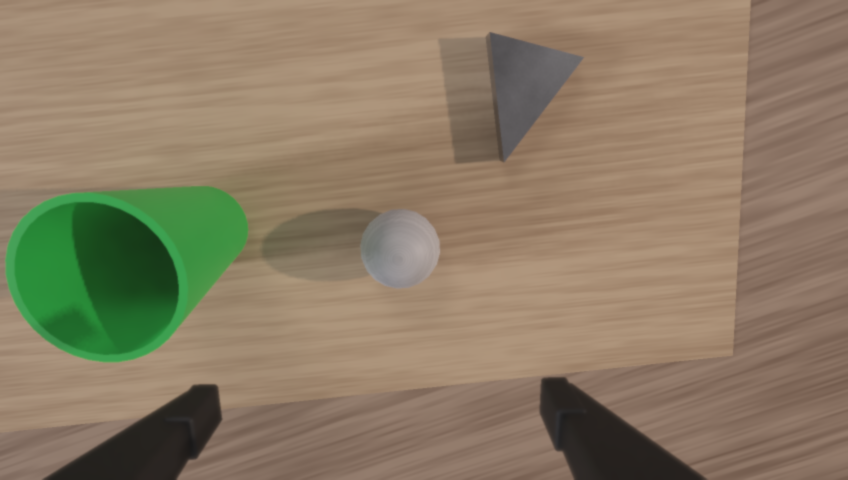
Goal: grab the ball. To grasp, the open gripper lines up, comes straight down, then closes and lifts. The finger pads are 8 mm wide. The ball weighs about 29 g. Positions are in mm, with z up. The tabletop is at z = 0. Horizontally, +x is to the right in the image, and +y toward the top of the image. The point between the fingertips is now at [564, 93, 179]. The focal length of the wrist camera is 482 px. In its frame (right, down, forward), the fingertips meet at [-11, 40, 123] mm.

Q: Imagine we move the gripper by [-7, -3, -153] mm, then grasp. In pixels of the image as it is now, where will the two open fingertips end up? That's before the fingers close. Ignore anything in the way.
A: [316, 254] and [460, 251]

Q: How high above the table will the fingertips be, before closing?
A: 26 mm

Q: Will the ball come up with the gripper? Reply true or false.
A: true
